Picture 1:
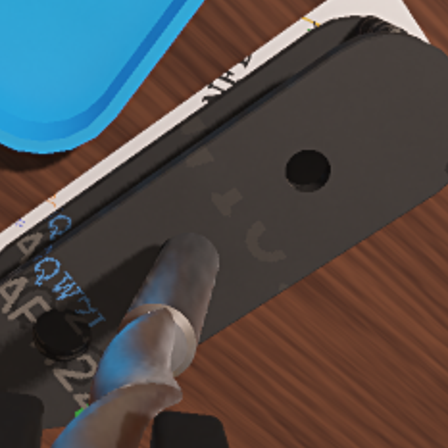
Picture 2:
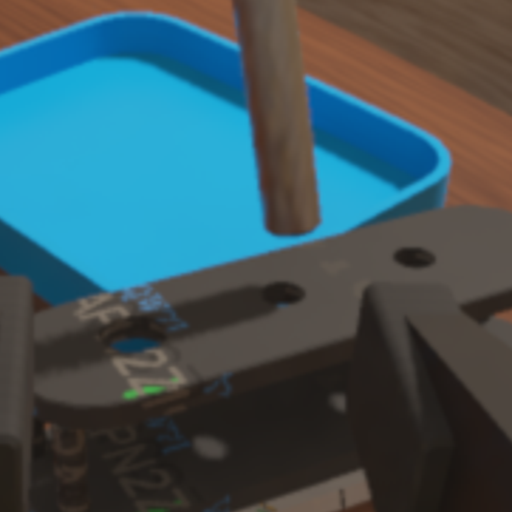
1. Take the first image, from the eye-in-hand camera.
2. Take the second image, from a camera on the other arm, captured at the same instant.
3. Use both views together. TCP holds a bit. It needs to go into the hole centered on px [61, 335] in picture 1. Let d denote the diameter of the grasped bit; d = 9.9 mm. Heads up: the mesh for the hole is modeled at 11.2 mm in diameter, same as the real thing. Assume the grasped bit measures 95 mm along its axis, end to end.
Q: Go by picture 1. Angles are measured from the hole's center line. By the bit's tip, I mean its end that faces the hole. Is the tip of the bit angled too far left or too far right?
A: Too far right

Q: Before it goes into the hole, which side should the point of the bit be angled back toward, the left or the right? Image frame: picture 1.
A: It should be angled back toward the left.

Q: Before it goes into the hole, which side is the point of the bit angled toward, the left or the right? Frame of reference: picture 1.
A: It's angled toward the right.

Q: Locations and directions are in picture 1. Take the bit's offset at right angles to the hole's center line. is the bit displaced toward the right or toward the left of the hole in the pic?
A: toward the right

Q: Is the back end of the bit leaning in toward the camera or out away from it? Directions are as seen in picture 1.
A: toward

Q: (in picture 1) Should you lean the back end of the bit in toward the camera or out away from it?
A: away

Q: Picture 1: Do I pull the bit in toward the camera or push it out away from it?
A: Push it out away from the camera, 21 mm.

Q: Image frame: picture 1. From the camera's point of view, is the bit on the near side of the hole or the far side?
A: The near side.
